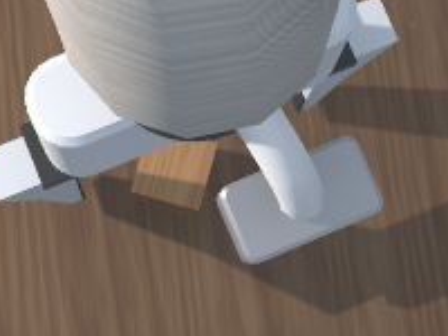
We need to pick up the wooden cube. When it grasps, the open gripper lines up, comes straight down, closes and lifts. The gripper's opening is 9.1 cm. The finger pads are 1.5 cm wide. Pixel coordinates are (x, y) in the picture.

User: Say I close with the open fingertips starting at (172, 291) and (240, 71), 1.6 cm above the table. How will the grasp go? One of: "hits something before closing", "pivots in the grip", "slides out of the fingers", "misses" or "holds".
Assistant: holds
